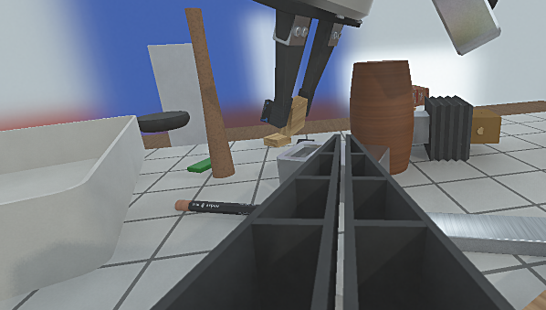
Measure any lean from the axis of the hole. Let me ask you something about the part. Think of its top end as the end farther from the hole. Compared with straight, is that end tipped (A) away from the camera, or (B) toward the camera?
B

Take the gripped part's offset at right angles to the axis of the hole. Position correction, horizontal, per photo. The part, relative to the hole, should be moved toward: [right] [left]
Right

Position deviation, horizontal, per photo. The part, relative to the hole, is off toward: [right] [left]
Left

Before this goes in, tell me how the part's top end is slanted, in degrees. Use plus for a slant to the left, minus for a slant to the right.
-11°

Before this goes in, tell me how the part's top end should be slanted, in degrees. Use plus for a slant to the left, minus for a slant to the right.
+11°
